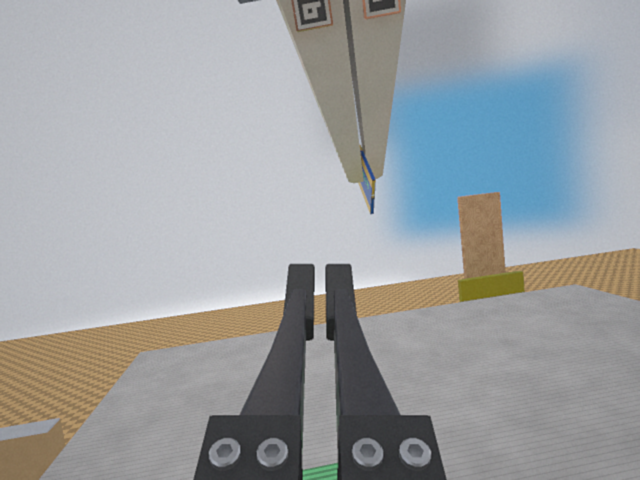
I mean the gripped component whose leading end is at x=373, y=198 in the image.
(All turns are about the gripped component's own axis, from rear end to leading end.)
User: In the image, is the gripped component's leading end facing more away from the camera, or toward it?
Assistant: toward
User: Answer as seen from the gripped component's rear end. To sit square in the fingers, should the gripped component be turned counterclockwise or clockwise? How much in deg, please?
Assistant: clockwise, 3.6°
